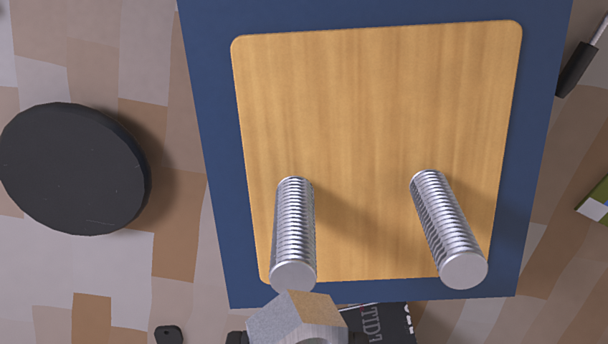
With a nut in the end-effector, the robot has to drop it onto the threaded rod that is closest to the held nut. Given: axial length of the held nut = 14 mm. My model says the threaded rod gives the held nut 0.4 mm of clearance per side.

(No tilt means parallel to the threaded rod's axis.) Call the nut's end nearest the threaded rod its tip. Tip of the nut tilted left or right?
Left
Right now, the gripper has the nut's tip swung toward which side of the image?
Left
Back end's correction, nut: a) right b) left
b
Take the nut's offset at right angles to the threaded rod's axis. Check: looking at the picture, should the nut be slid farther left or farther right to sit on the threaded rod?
Farther right
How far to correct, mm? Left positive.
-0.7 mm
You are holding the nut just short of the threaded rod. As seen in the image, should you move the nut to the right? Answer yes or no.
Yes
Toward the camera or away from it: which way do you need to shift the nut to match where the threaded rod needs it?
Toward
